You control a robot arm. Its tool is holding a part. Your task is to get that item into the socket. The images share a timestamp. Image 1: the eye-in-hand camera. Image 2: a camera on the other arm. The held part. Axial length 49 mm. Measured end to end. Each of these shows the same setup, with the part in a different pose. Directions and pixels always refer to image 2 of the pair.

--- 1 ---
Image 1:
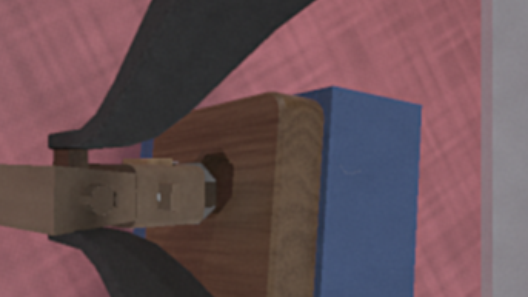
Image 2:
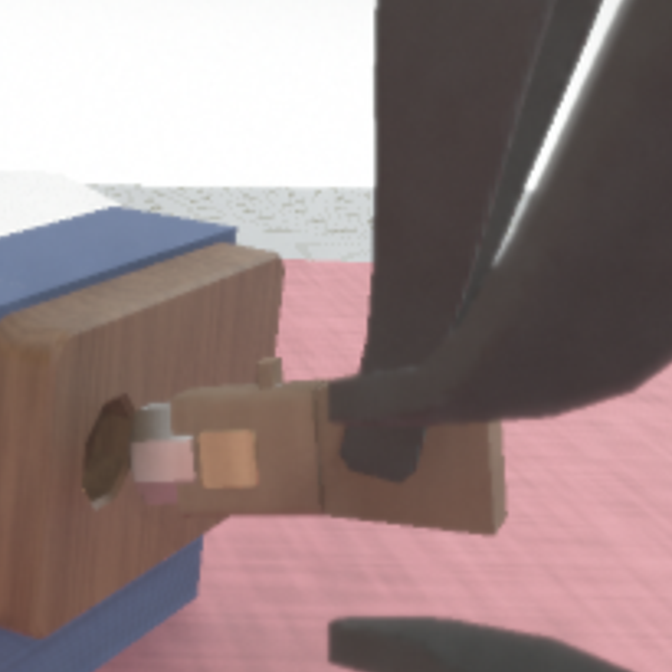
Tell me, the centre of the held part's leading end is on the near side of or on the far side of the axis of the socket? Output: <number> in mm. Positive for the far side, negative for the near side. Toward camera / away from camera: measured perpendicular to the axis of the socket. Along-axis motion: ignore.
+2.7
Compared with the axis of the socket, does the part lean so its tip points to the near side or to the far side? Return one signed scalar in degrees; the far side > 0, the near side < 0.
-4.1

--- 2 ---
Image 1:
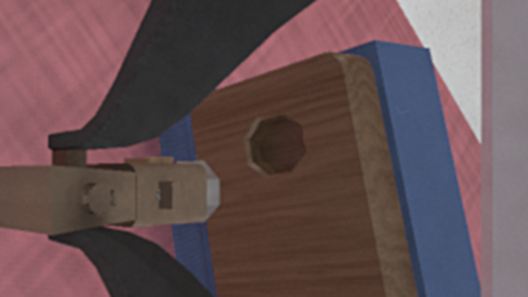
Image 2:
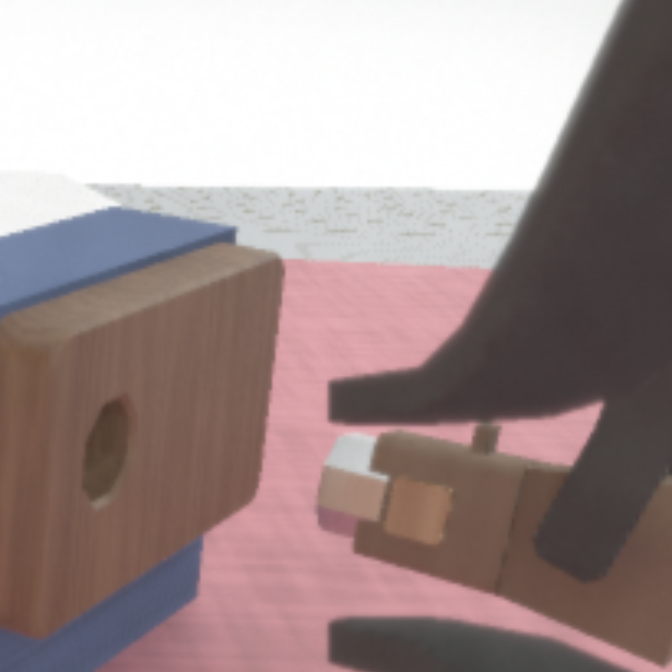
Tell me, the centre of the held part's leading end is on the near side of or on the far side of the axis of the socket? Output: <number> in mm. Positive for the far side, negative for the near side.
+10.7
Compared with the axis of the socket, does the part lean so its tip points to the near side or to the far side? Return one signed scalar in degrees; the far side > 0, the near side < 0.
-0.7

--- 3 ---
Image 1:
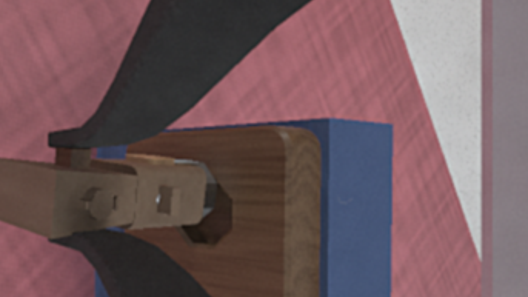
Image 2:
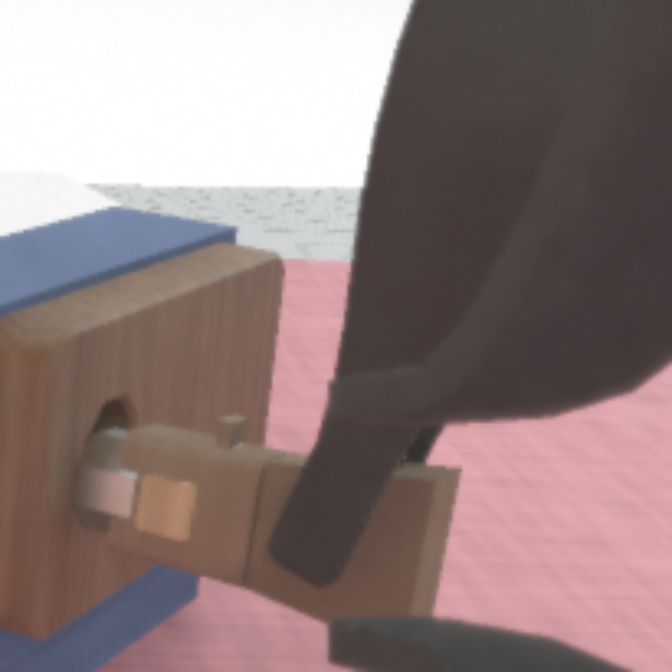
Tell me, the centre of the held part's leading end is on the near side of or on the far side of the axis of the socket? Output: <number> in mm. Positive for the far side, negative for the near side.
-3.8
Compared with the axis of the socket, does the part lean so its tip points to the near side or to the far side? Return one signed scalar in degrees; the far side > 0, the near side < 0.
-1.3

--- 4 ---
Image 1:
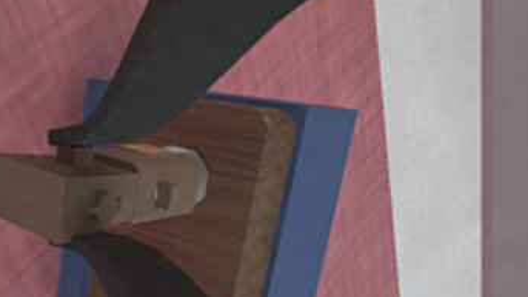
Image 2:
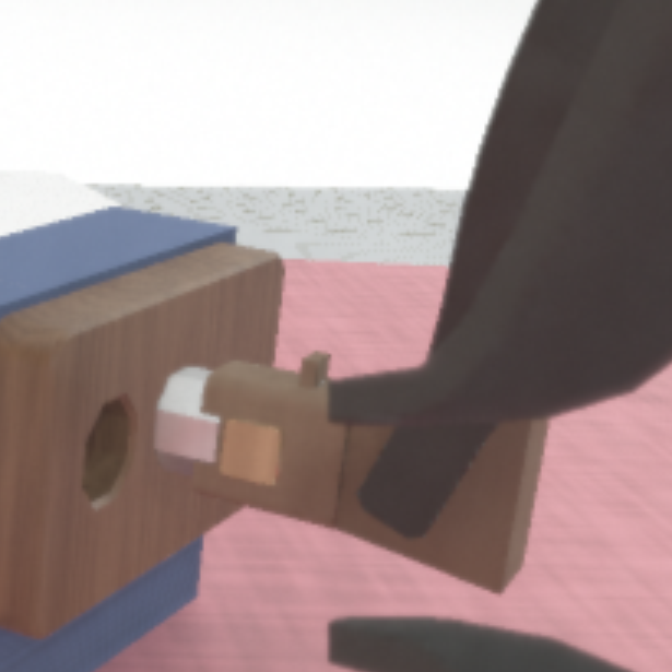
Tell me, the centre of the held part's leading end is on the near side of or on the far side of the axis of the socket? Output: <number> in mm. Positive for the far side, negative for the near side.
-3.7
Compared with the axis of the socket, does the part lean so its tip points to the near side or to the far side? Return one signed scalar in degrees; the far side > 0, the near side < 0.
-2.7

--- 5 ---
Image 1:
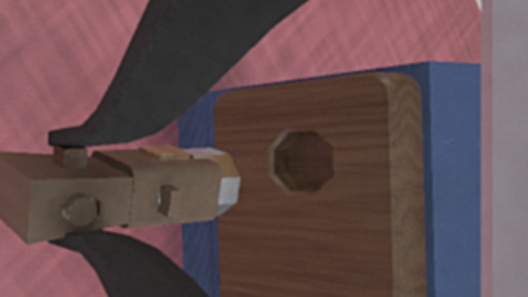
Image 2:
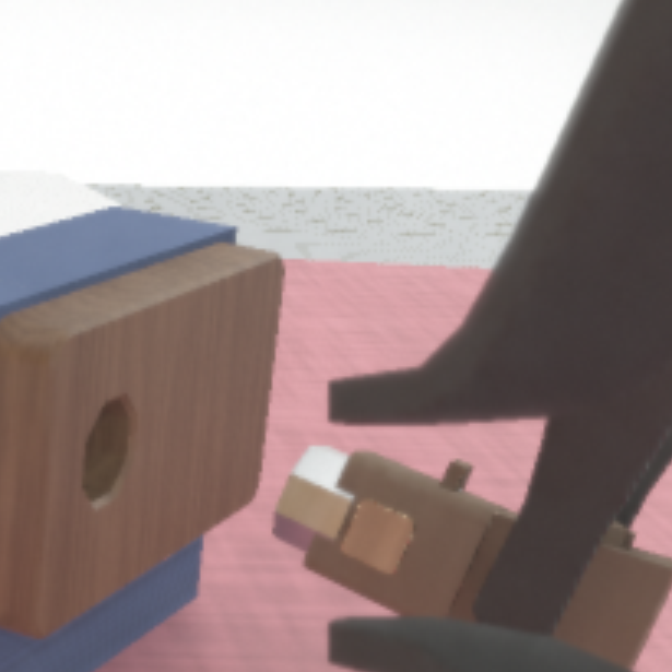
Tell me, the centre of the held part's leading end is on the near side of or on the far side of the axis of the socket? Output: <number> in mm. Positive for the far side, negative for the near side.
+3.0
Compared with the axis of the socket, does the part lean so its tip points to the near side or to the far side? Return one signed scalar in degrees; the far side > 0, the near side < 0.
-4.2

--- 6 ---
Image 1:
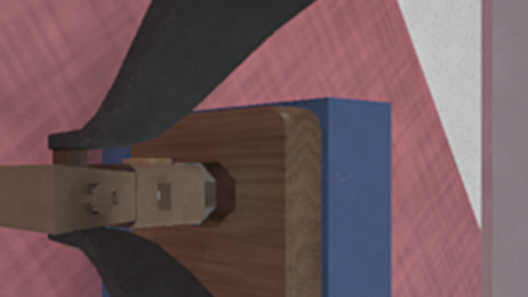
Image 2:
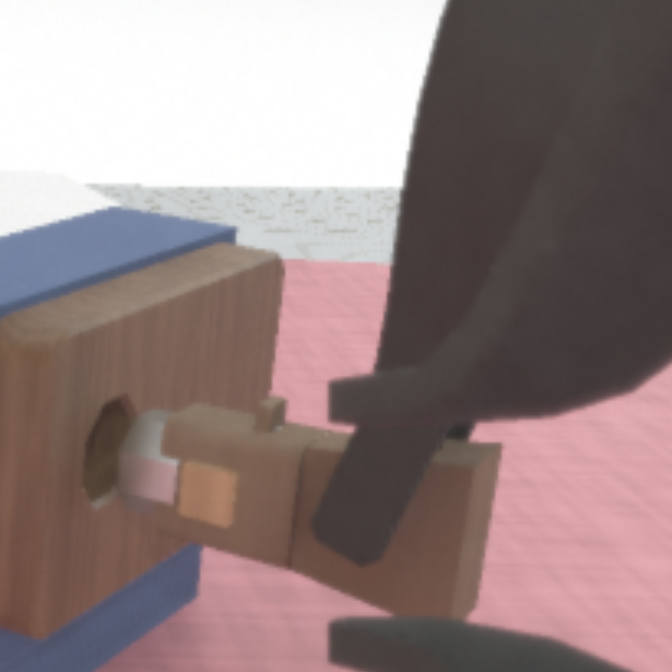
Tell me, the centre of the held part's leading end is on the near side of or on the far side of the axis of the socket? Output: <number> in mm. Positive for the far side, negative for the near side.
0.0
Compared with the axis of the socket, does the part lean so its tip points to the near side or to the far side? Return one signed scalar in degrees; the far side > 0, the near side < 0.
0.0
